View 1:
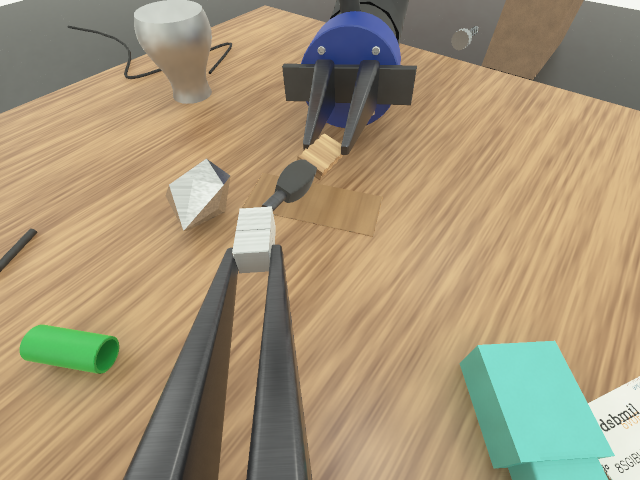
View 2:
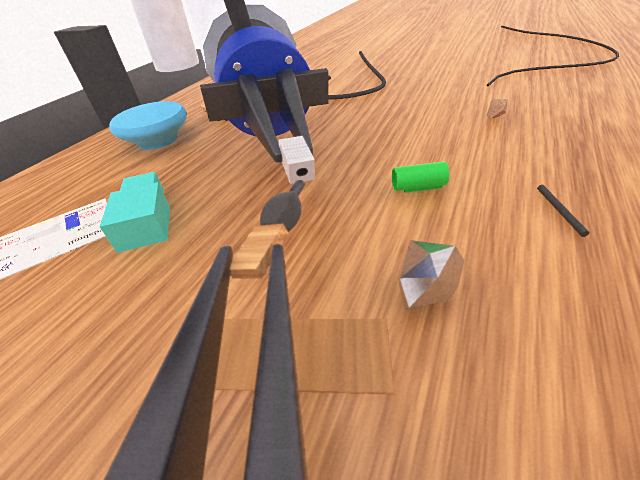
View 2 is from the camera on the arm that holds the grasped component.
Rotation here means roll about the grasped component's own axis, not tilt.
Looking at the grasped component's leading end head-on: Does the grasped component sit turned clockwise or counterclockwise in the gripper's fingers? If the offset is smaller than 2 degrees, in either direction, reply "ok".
Clockwise
